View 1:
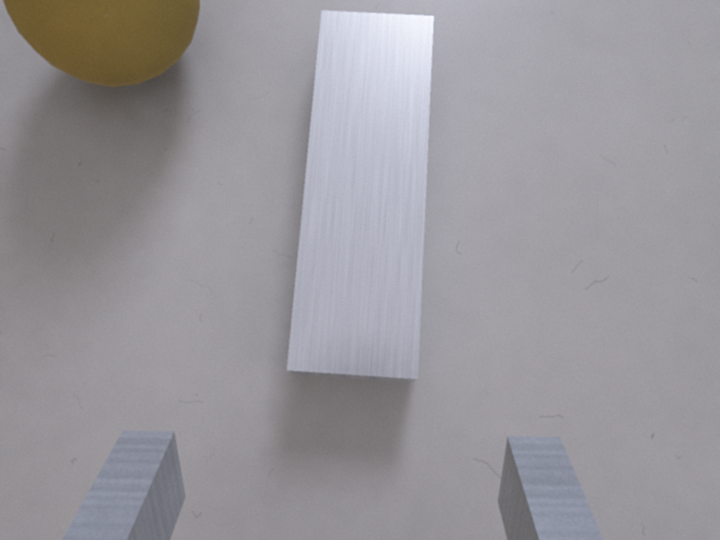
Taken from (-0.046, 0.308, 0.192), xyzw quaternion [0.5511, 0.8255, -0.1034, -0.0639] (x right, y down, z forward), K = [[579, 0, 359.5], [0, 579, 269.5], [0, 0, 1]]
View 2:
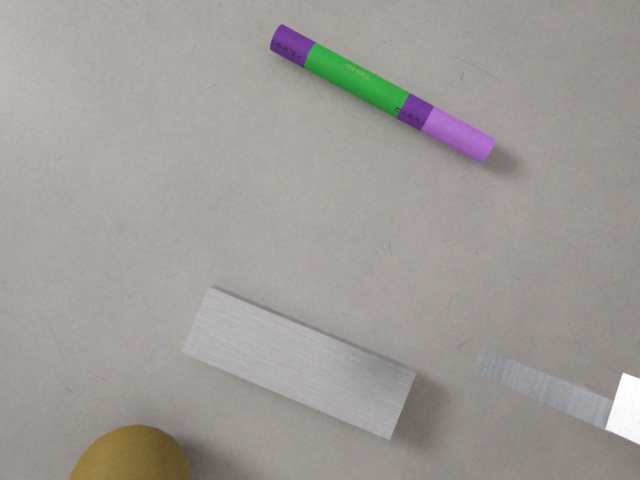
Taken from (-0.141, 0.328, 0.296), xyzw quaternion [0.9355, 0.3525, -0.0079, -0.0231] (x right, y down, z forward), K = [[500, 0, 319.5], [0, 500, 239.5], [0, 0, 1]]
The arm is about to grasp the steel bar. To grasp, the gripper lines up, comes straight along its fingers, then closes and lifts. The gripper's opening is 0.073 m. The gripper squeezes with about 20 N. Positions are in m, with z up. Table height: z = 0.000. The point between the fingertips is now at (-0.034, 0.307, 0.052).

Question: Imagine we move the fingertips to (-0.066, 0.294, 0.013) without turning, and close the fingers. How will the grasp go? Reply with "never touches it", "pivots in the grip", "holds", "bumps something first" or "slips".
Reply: pivots in the grip

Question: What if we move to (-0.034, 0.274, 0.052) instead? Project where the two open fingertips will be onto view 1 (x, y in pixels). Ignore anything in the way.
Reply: (58, 404) and (369, 408)
